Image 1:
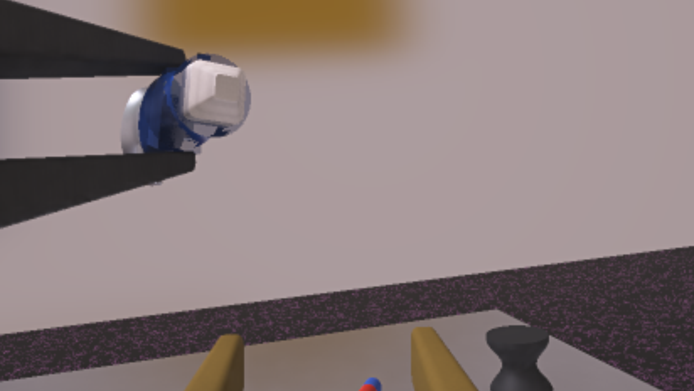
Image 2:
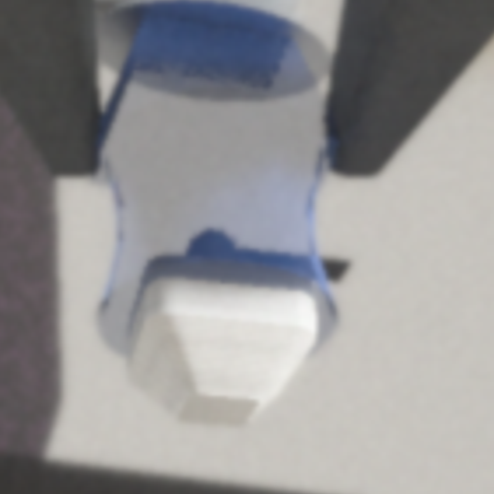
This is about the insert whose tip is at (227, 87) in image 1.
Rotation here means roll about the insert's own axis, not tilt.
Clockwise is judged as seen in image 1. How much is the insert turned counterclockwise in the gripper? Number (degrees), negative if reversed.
-10
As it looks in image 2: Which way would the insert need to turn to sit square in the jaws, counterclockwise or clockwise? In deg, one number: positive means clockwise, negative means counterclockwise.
-10
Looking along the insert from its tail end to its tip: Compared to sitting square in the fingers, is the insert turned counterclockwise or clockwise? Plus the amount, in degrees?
counterclockwise, 10°
